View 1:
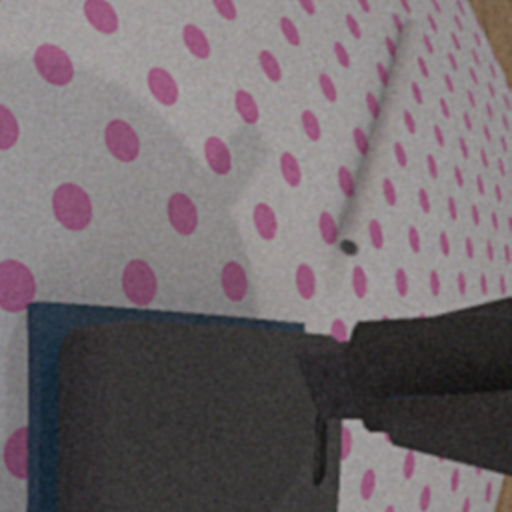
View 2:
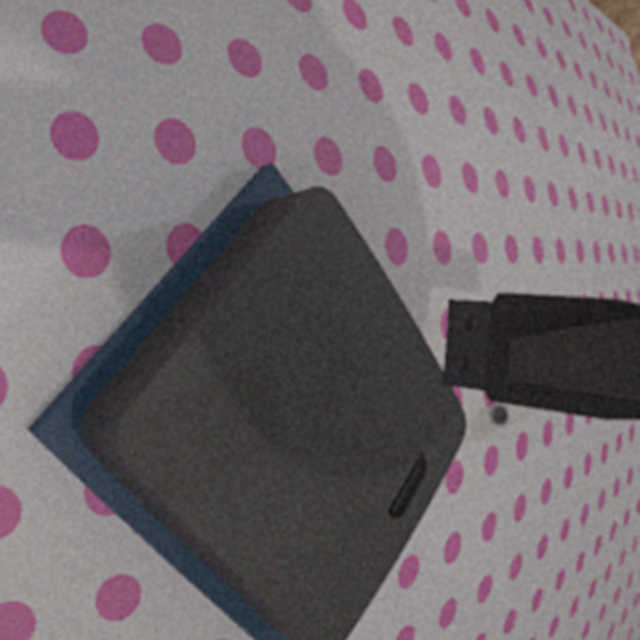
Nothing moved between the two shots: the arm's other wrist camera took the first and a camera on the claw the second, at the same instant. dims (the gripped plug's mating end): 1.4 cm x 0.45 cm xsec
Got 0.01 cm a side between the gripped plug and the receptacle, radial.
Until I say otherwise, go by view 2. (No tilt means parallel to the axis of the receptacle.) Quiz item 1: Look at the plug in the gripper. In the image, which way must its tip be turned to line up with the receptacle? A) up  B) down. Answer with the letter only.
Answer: B

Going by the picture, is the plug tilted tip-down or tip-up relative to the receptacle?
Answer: tip-up

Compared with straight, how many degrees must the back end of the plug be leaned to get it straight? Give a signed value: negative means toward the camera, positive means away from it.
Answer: -7°

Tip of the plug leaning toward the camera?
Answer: Yes

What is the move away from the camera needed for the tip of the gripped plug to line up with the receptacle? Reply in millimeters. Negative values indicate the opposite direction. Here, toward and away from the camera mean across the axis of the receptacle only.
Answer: 11

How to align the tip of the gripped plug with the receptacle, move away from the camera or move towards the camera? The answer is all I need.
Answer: Away

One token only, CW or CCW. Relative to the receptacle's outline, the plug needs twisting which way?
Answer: CW

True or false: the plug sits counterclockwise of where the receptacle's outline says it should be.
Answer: True.
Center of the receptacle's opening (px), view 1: (321, 450)
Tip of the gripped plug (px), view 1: (311, 378)
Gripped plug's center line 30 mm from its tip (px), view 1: (492, 376)
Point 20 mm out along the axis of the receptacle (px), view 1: (407, 457)
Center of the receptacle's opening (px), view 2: (409, 488)
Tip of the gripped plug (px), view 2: (451, 342)
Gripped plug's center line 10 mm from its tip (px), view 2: (504, 347)
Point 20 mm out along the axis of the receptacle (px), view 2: (497, 503)
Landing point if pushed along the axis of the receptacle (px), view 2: (389, 343)
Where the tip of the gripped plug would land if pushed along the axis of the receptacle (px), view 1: (247, 378)

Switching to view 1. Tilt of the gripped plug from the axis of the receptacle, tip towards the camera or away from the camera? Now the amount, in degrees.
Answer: Towards, 9°

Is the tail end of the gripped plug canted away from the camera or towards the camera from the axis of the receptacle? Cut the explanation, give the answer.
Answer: Away

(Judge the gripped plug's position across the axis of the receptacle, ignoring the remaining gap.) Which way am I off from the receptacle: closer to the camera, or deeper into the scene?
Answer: Closer to the camera.

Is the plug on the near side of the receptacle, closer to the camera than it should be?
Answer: Yes
